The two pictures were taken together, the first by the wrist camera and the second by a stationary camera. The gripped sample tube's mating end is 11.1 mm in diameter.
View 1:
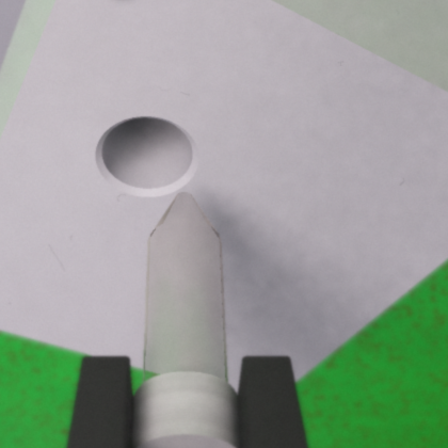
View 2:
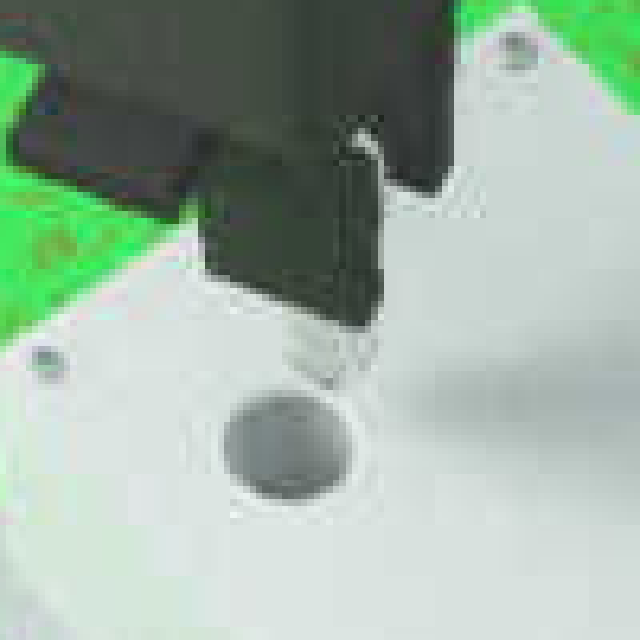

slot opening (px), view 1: (147, 159)
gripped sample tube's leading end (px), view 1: (184, 198)
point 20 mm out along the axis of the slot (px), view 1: (144, 252)
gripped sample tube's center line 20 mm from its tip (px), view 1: (184, 297)
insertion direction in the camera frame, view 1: [0.00, -0.81, 0.58]
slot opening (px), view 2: (293, 443)
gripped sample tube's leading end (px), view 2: (331, 381)
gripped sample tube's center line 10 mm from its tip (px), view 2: (329, 337)
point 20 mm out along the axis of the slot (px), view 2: (290, 354)
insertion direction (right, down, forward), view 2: [0.07, 0.58, 0.81]
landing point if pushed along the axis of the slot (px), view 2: (332, 410)
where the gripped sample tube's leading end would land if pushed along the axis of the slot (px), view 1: (183, 169)

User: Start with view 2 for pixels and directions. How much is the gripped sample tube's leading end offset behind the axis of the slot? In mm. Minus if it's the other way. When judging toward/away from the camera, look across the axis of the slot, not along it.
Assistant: 4

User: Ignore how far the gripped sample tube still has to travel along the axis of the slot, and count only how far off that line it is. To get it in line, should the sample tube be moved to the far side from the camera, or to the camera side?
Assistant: To the camera side, 4 mm.

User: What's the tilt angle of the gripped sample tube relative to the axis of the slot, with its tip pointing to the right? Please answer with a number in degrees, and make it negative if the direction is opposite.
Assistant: 0

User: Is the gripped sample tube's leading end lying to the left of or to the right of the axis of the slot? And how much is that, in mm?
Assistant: 5 mm right

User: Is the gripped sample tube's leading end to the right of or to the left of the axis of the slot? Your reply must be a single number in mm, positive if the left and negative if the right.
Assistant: -5
